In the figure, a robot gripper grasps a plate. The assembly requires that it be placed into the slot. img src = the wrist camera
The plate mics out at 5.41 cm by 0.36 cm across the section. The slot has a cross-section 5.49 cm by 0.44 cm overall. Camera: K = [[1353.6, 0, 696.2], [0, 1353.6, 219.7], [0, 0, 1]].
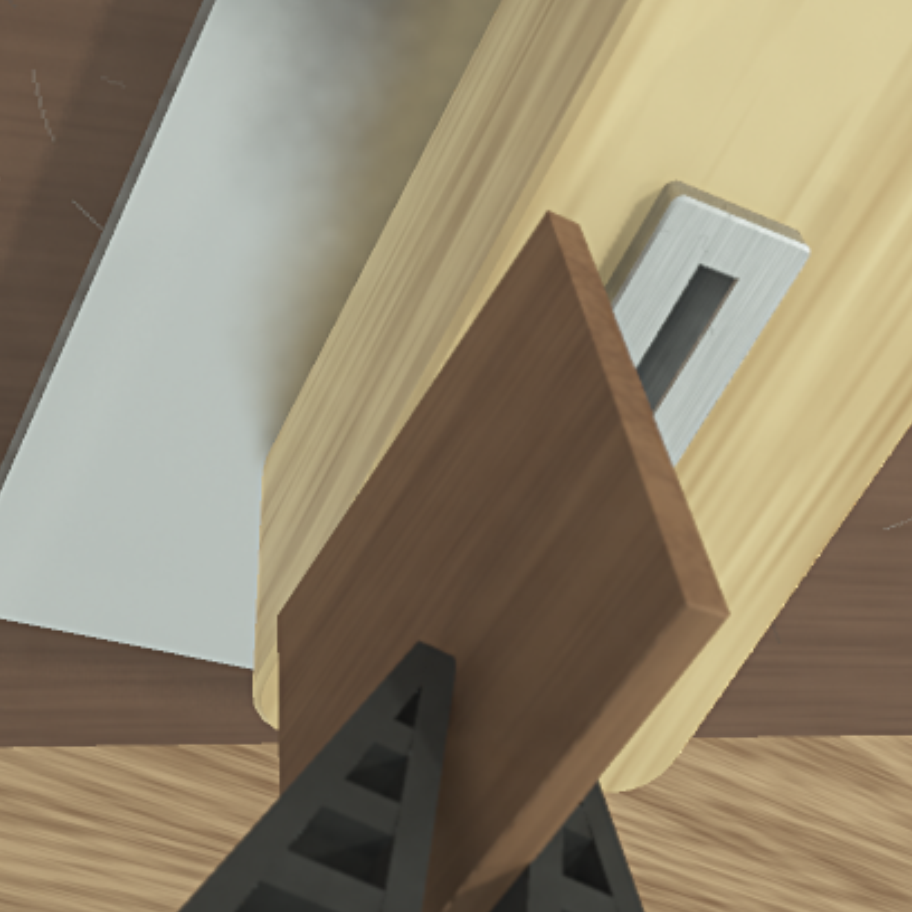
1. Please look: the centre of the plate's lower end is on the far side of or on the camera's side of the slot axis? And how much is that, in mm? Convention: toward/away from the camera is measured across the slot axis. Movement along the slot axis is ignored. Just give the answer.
14.0 mm to the camera's side
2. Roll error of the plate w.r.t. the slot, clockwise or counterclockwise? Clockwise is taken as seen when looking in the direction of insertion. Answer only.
clockwise
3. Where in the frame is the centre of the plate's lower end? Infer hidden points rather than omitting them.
(420, 429)
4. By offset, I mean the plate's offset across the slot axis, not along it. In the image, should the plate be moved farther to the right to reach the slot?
Yes
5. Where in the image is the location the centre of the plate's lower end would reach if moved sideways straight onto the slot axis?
(599, 497)
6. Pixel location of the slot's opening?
(593, 475)
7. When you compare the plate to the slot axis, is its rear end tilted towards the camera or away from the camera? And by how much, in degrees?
2° away
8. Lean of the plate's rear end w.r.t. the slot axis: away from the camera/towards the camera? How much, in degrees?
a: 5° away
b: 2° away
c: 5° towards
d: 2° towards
b
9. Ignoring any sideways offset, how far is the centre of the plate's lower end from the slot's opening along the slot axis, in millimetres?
3.7 mm
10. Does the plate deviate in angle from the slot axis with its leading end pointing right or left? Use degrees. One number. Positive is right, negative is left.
-1
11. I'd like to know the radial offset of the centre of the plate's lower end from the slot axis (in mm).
21.6
